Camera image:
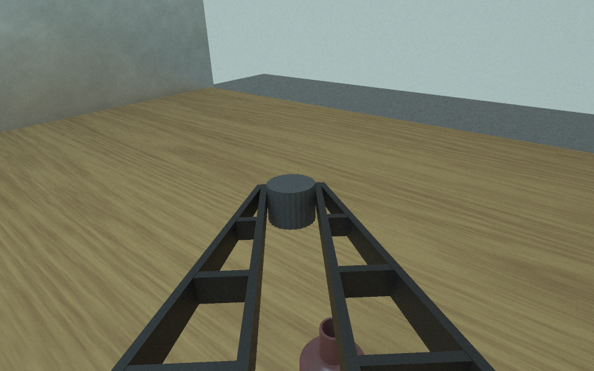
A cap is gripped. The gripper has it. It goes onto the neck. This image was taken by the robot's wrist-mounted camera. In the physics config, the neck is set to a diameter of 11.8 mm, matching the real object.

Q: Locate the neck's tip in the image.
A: (333, 327)
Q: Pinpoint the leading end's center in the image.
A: (292, 217)
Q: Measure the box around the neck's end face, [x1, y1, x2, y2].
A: [319, 316, 348, 339]
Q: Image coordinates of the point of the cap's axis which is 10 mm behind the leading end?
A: (291, 195)
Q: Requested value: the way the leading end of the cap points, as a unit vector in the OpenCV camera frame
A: [0.03, 0.92, 0.40]
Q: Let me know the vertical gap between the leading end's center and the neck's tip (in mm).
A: 41 mm
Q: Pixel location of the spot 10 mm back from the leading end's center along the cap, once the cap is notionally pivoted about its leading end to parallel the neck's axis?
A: (291, 195)
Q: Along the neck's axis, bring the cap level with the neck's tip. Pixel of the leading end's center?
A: (294, 295)
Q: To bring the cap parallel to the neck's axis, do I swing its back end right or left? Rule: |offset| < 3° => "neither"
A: neither
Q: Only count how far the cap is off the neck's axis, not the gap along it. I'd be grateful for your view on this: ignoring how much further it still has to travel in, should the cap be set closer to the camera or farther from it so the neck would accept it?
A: closer
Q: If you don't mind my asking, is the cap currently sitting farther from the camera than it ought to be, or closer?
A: farther
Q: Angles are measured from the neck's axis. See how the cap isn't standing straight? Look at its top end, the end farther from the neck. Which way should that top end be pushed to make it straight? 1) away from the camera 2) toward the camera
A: 2
